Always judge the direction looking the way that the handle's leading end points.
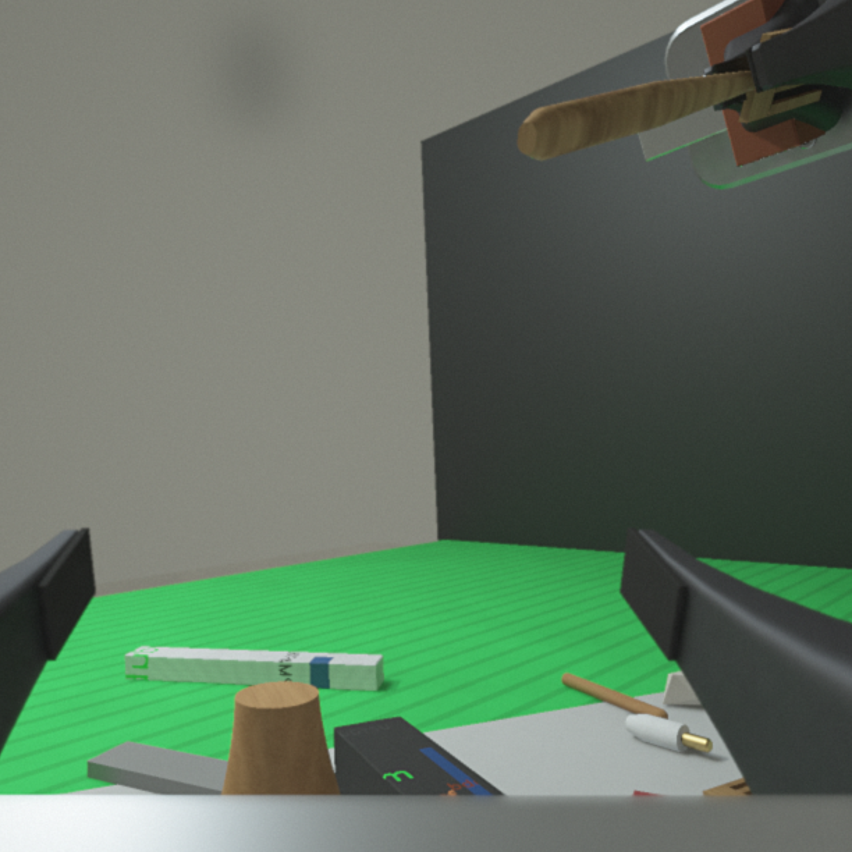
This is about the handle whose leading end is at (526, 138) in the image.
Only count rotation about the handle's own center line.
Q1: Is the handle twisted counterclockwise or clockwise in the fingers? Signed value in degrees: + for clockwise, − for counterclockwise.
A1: -30.4
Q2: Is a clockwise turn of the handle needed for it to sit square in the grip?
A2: Yes
